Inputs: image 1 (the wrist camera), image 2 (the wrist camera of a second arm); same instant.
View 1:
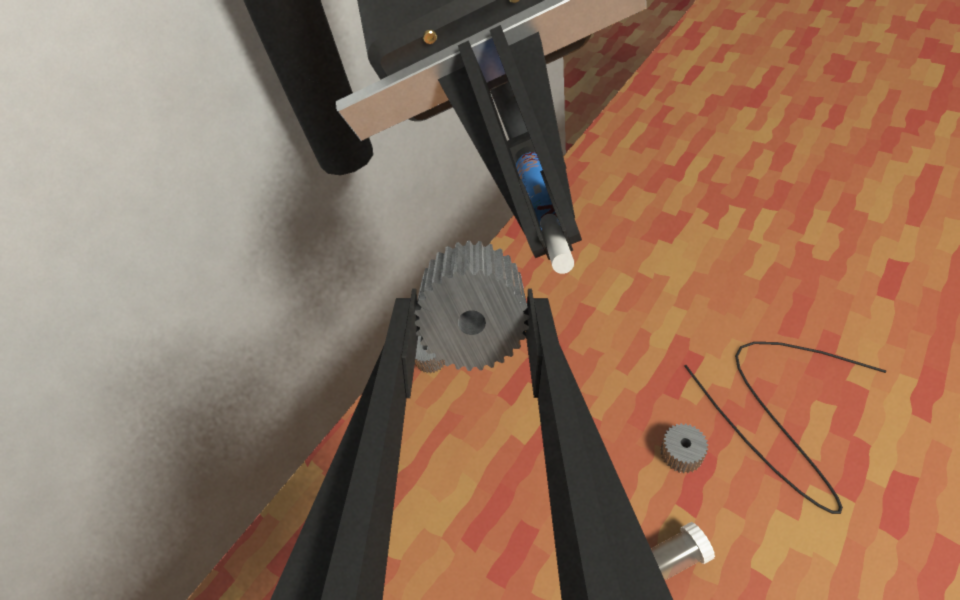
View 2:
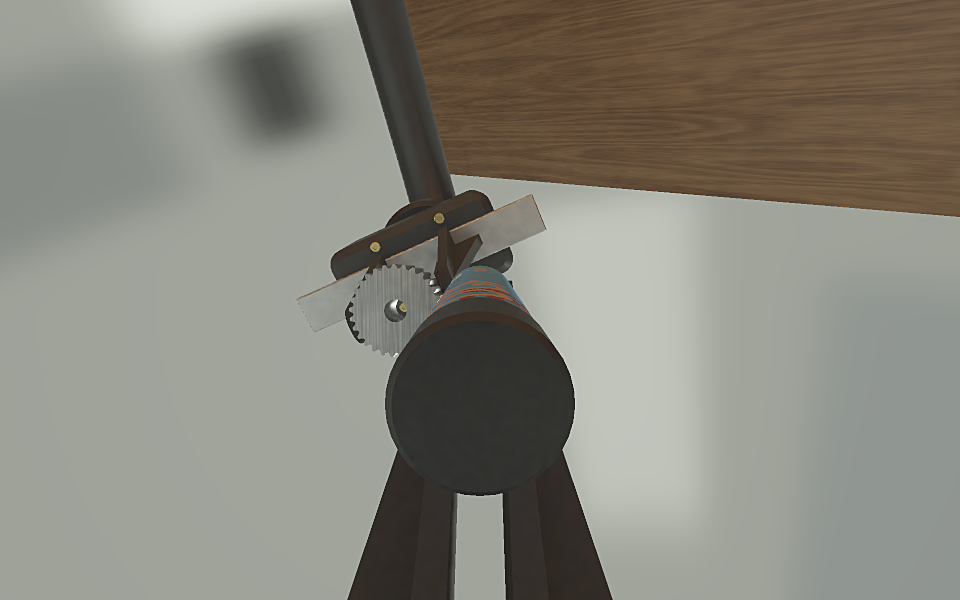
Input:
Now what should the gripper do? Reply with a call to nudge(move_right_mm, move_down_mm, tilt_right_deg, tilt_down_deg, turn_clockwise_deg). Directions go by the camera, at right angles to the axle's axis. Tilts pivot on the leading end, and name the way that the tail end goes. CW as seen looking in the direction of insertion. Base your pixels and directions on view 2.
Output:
nudge(24.7, -8.2, -1, -4, 0)
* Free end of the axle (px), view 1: (563, 263)
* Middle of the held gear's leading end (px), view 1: (472, 288)
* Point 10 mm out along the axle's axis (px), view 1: (568, 280)
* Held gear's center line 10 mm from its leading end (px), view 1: (471, 305)
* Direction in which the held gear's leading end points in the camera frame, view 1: [-0.01, -0.44, 0.90]
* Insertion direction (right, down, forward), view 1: [-0.01, -0.50, 0.87]
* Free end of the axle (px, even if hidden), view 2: (480, 285)
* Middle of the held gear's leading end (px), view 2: (395, 310)
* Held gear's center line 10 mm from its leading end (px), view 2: (401, 308)
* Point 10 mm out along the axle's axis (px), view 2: (480, 282)
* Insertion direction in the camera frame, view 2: [0.00, 0.11, -0.99]
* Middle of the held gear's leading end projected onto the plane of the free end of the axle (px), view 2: (389, 315)
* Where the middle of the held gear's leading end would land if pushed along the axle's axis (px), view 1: (472, 271)
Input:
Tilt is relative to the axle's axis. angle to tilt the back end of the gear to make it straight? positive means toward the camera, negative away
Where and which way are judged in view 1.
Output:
-4°
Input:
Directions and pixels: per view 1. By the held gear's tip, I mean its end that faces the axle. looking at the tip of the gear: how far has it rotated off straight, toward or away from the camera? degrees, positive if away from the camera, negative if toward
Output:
+4°
